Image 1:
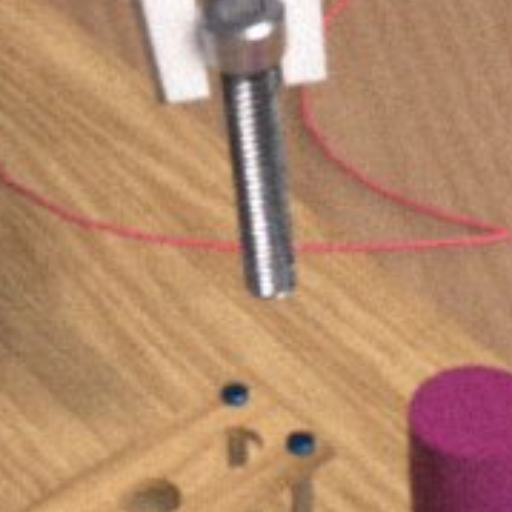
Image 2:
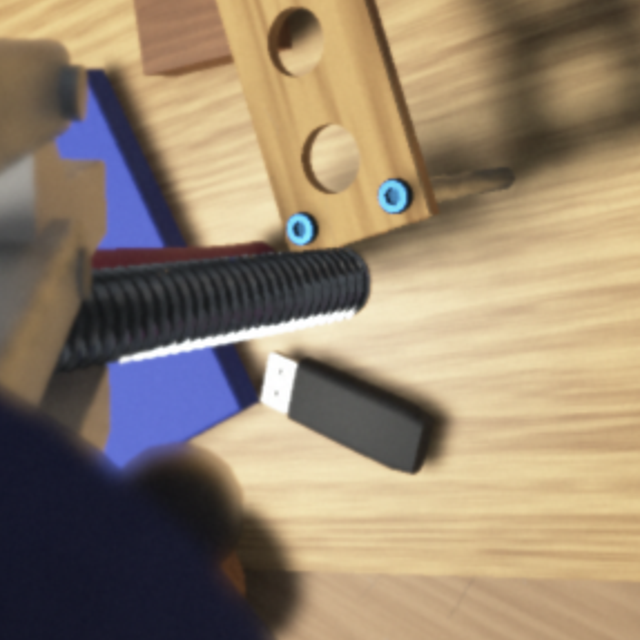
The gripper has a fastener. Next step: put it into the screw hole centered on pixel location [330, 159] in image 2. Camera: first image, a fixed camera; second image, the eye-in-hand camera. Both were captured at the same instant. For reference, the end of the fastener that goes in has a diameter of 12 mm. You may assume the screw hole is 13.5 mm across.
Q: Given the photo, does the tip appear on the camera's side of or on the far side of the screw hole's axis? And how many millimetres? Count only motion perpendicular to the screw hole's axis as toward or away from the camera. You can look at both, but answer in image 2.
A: Camera's side, 15.6 mm
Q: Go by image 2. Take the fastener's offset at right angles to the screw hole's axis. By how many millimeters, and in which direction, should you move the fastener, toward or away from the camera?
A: 15.6 mm away from the camera
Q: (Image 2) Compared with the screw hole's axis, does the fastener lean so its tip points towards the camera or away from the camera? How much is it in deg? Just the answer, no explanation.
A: Towards, 1°
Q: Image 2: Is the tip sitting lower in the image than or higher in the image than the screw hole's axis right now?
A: Lower
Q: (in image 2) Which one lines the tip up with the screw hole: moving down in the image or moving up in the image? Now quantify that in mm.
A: Up, 21.8 mm
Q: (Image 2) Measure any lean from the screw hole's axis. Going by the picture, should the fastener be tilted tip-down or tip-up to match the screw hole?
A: tip-up
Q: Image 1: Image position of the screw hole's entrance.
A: (233, 446)
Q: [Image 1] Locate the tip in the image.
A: (270, 283)
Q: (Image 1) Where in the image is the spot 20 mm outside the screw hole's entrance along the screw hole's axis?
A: (229, 379)
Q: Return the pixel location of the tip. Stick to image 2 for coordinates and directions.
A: (343, 282)
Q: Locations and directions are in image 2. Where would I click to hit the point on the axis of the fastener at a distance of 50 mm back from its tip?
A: (114, 314)
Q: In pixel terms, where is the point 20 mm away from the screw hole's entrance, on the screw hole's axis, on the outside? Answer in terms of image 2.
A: (267, 165)
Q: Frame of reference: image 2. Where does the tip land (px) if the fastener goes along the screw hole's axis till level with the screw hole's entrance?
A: (420, 260)
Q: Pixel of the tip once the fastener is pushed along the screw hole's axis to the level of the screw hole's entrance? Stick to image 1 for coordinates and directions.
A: (274, 369)
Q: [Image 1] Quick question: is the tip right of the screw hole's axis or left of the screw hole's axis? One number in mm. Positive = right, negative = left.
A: 10.2
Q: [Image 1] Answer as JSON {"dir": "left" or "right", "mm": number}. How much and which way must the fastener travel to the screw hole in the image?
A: {"dir": "left", "mm": 10.2}
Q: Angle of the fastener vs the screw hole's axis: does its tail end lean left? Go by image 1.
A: Yes
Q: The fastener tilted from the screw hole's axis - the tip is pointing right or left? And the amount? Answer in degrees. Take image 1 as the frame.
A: Right, 3°
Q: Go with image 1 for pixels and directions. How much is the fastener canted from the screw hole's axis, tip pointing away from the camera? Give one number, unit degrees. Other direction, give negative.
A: 3
